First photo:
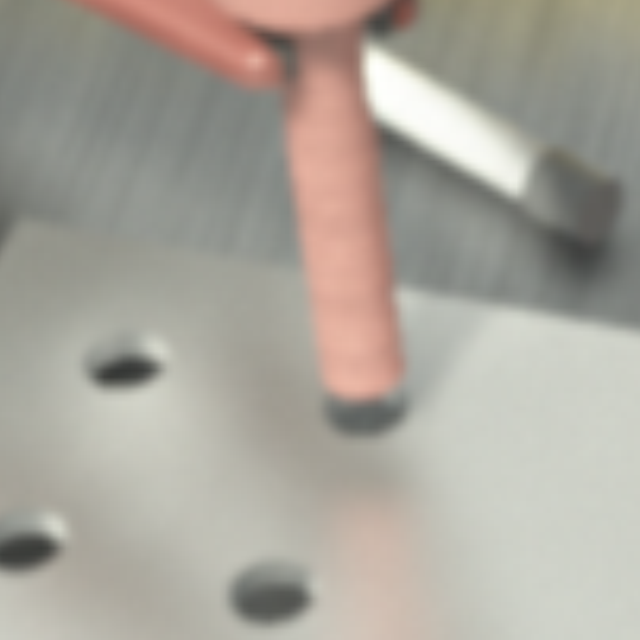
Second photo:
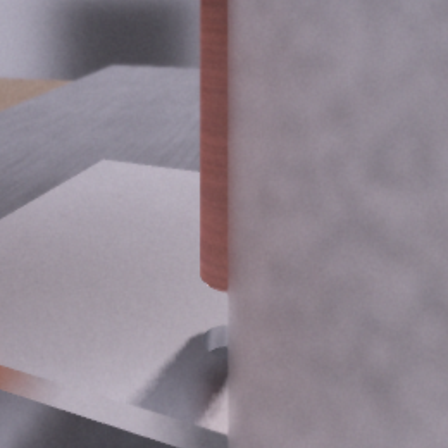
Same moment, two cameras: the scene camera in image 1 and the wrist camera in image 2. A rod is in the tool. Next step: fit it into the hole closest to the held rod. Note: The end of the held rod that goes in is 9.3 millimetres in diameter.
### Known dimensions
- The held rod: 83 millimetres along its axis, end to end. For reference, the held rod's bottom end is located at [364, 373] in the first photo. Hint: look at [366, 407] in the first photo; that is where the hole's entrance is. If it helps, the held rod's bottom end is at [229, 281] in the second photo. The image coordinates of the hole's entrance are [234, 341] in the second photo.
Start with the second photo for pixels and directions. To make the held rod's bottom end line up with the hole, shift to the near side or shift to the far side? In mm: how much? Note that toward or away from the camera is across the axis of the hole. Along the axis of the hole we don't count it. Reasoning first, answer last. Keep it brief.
The second photo: tip at [229, 281], hole at [234, 341]
The first photo: tip at [364, 373], hole at [366, 407]
Let g be the gap along the axis, d the offset away from the second photo's camera, and s the offset to the right in the second photo
s ≈ -0.7 mm
In the second photo it looks 8.4 mm out along the axis: 0.87 g + 0.49 d = 8.4
In the first photo it looks 3.9 mm out along the axis: 0.72 g - 0.68 d + 0.11 s = 3.9
Solving: g = 8.1 mm, d = 2.7 mm
Answer: Near side, 2.7 mm
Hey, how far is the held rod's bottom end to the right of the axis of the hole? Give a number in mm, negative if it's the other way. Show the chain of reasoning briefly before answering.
Tip at [229, 281], hole at [234, 341]
Gap along the axis ≈ 8.1 mm
Pushed straight in, it lands at [229, 331]
Its miss has a component of 4.7 px left
Scale that way ≈ 6.43 px/mm
Offset = 4.7 / 6.43 = 0.7 mm
Answer: -0.7
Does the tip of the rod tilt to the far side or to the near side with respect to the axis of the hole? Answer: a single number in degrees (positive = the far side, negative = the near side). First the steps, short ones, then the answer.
If it were straight, the rod would be seen about 65° from end-on
It's seen about 65° from end-on
Its top leans 65 - 65 = 0°
Answer: 0
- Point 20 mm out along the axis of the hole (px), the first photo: [350, 278]
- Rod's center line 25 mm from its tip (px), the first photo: [341, 205]
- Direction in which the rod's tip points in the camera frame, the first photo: [0.04, 0.69, 0.73]
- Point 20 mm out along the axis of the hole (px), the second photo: [233, 212]
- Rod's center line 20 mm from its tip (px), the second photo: [229, 155]
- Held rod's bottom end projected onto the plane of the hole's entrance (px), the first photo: [370, 424]
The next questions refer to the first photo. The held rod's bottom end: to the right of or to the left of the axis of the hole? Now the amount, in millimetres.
Right, 0.3 mm
